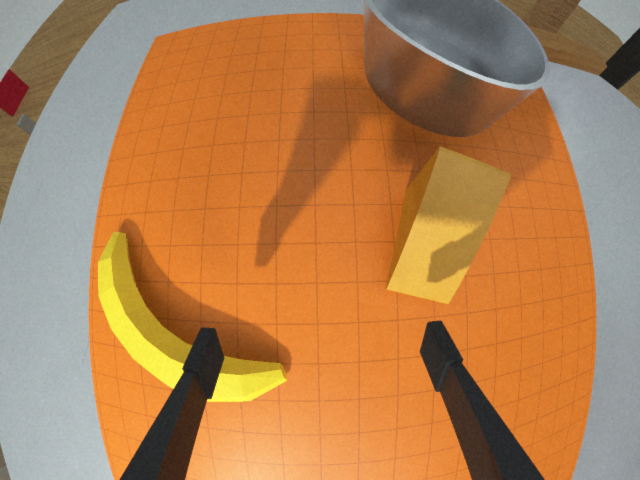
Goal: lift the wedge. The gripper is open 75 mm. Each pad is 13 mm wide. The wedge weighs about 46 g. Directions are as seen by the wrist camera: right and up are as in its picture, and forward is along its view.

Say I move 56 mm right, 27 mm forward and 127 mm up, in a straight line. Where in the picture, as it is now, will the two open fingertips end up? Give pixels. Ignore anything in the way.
[359, 63] and [486, 80]

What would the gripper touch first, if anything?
The wedge
